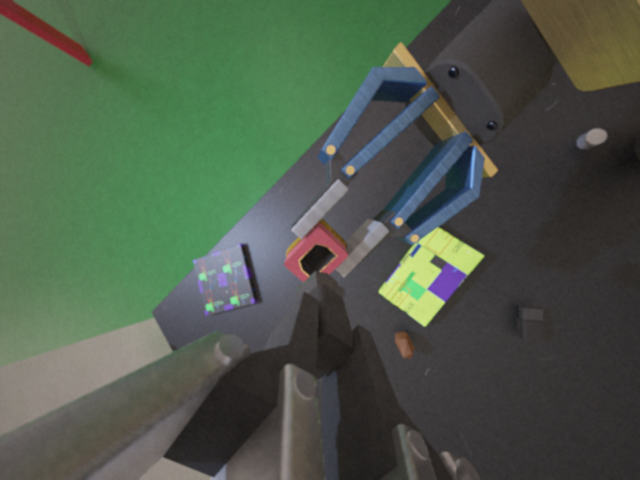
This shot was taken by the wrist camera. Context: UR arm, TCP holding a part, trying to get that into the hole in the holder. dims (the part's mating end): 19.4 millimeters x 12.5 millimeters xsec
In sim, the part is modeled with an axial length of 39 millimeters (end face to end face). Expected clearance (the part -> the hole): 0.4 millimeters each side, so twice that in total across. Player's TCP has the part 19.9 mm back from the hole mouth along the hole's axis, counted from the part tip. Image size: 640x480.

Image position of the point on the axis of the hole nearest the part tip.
[315, 275]
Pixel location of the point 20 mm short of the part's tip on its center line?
[317, 315]
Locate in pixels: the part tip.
[314, 286]
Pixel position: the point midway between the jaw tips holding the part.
[319, 334]
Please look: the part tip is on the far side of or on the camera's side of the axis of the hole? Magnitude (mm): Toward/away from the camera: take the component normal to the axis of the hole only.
Far side, 6.1 mm
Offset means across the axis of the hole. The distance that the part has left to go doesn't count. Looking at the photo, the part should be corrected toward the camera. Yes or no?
Yes
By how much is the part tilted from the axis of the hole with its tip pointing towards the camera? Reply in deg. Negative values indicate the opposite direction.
6
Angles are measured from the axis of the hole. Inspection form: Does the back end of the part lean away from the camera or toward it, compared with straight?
The back end leans 6° away from the camera.
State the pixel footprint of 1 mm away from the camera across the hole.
1.6
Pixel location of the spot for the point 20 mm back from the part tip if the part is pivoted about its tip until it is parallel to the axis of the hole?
[313, 311]
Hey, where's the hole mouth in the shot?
[315, 260]
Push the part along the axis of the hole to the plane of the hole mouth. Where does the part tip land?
[315, 269]
